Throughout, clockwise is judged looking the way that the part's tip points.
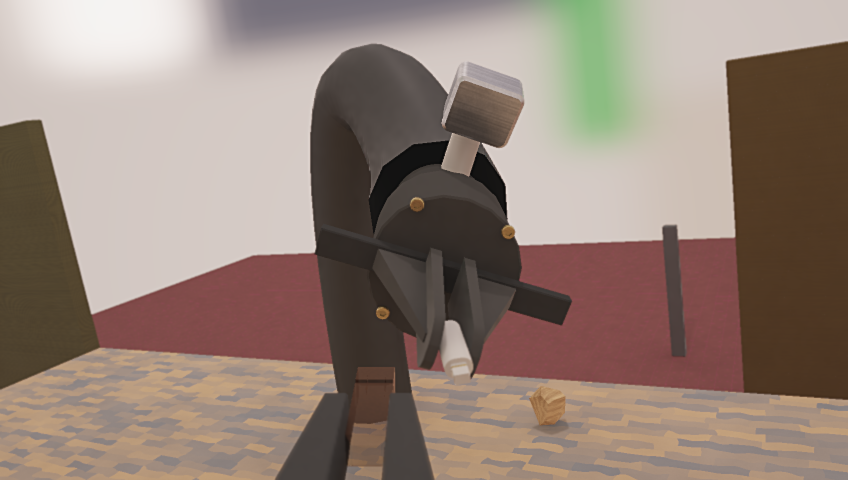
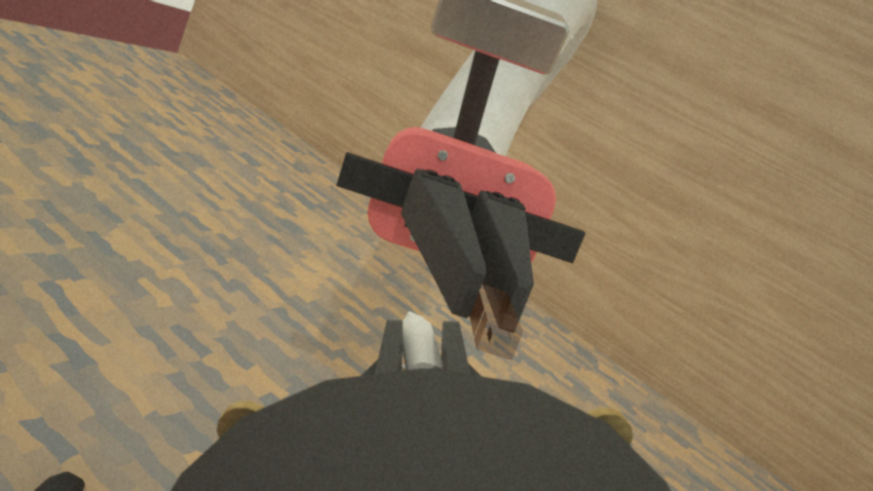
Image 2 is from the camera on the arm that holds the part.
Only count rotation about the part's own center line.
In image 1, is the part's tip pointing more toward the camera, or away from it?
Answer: toward
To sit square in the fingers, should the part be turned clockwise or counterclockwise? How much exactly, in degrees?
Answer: counterclockwise, 25°
